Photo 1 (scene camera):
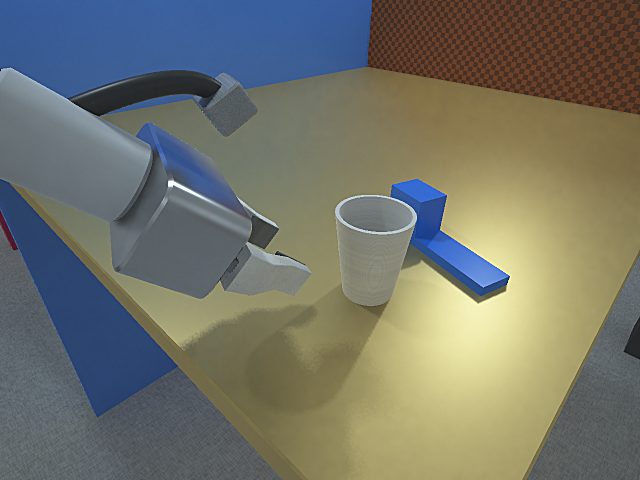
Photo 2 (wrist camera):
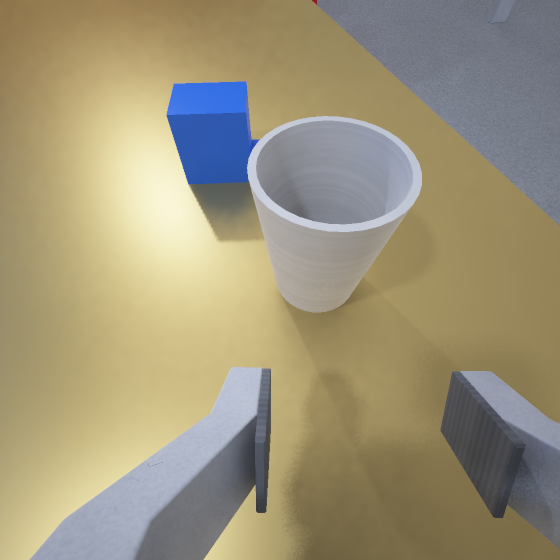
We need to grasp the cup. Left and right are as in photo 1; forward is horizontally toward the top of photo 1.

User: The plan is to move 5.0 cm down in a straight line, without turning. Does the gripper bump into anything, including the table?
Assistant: No
